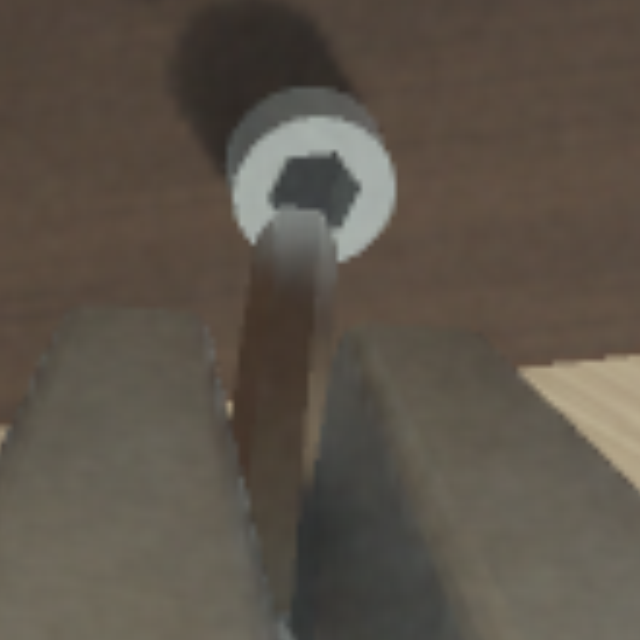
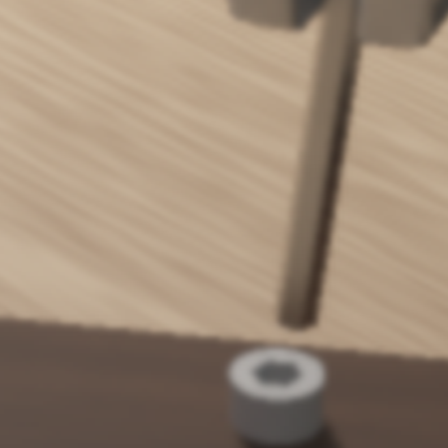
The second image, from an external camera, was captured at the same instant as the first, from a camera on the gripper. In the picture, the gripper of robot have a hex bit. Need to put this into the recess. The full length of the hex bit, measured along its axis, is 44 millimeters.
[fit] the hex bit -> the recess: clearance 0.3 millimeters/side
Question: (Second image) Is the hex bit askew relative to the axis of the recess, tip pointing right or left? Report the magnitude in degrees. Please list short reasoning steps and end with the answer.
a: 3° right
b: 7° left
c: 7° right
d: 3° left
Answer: Tip at (295, 321)
20 mm back along its center line: (328, 112)
If it were straight, that would be at (297, 99)
The difference has a component of 30.4 px right
At about 12.68 px/mm, that's 30.4 / 12.68 = 2.4 mm
Its rear end leans asin(2.4 / 20) = 7° that way, so its tip points left
So: b
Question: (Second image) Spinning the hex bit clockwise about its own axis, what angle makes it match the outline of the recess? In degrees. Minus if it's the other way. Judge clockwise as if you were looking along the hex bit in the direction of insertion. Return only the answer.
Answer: -12
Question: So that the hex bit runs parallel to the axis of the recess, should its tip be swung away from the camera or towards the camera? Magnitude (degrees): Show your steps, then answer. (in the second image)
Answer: If it were straight, the hex bit would be seen about 60° from end-on
It's seen about 55° from end-on
Its rear end leans 60 - 55 = 5° towards the camera, so its tip points away from the camera
So: Towards, 5°
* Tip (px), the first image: (296, 241)
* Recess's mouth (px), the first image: (314, 193)
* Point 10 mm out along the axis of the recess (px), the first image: (339, 273)
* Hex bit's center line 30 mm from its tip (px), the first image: (271, 497)
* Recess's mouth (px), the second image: (277, 373)
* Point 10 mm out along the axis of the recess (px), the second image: (278, 266)
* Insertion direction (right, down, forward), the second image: [0.01, 0.94, 0.35]
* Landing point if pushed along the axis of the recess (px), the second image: (294, 373)
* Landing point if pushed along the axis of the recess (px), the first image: (285, 202)
